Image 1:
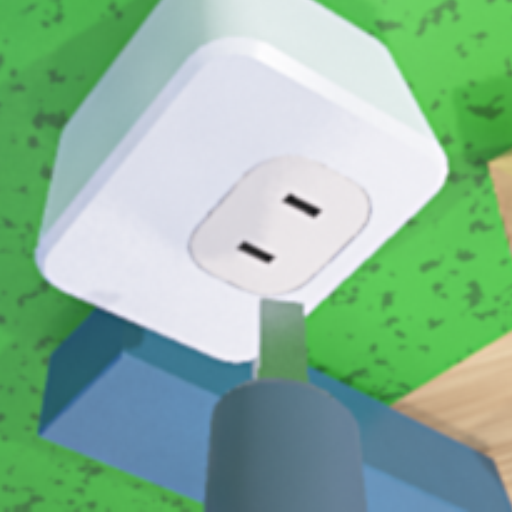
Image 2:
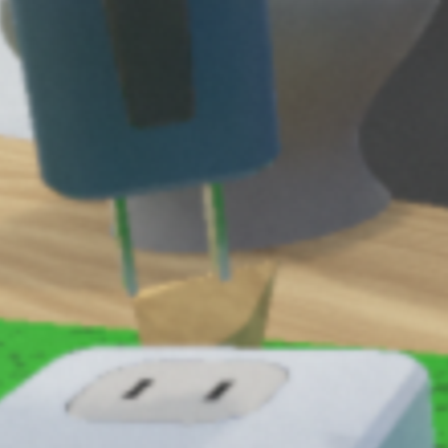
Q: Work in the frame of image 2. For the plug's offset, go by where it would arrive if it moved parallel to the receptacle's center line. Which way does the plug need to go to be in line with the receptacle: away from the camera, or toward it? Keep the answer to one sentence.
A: It needs to go away from the camera.

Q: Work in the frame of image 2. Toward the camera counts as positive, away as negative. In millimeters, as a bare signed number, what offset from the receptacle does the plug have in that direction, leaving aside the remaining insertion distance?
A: 2.4

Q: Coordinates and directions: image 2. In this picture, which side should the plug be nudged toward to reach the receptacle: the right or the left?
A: It should be nudged toward the left.

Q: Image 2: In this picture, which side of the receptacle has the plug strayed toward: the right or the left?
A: It has strayed toward the right.

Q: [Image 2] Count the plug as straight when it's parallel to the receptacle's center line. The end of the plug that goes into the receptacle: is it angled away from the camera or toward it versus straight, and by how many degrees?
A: Away from the camera, 8°

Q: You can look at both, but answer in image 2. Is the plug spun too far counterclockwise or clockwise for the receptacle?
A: Counterclockwise

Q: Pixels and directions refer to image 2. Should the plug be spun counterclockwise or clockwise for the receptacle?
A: Clockwise
